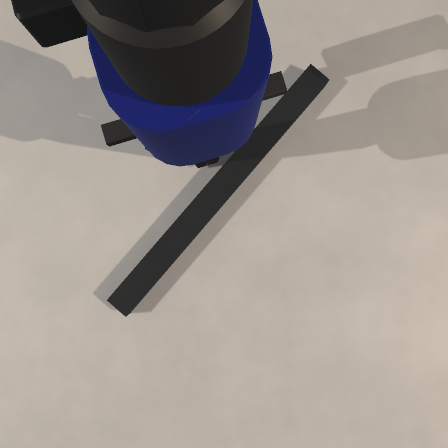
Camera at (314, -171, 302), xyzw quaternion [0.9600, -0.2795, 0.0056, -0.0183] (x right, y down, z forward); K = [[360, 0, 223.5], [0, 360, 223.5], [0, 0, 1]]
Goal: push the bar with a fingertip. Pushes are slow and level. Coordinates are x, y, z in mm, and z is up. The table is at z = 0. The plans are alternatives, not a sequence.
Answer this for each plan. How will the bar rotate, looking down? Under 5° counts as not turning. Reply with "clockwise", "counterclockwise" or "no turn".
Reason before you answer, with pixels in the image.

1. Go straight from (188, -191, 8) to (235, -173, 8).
Center of mass: (219, 189)
Path: (105, 343) to (142, 293)
Looking along the push, its line passes 1 mm right of the center of mass.
That leaves almost no lever to turn it.
Answer: no turn

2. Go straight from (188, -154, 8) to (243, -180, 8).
Center of mass: (219, 189)
Path: (80, 304) to (155, 295)
Looking along the push, its line passes 79 mm right of the center of mass.
Pushing on the right turns it counterclockwise.
Answer: counterclockwise

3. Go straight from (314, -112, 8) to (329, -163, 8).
Center of mass: (219, 189)
Path: (184, 177) to (234, 220)
Looking along the push, its line passes 11 mm right of the center of mass.
Pushing on the right turns it counterclockwise.
Answer: counterclockwise

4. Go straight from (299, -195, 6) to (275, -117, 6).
Center of mass: (219, 189)
Path: (224, 273) to (148, 208)
Looking along the push, its line passes 50 mm left of the center of mass.
Pushing on the left turns it clockwise.
Answer: clockwise

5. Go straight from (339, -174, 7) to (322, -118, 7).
Center of mass: (219, 189)
Path: (251, 224) to (197, 178)
Looking along the push, its line passes 5 mm left of the center of mass.
Pushing on the left turns it clockwise.
Answer: clockwise

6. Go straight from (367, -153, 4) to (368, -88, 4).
Center of mass: (219, 189)
Path: (265, 186) to (224, 120)
Looking along the push, its line passes 34 mm right of the center of mass.
Pushing on the right turns it counterclockwise.
Answer: counterclockwise
